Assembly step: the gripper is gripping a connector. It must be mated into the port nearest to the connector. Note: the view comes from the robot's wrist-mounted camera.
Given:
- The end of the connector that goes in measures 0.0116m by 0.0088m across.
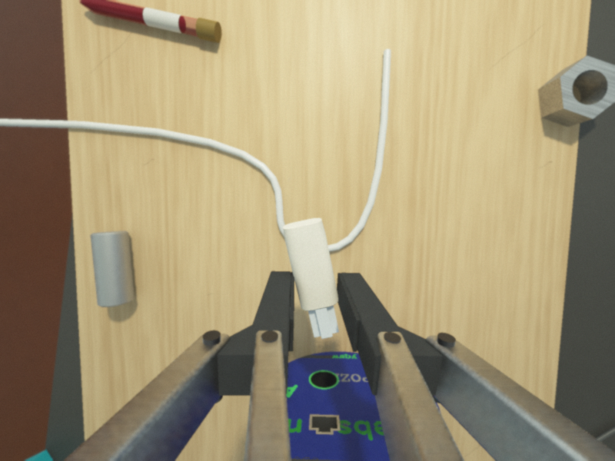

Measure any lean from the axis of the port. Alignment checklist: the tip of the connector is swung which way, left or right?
right

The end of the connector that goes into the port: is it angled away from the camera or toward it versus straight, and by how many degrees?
Away from the camera, 9.8°

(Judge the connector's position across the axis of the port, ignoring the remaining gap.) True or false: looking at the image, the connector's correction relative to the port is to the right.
False
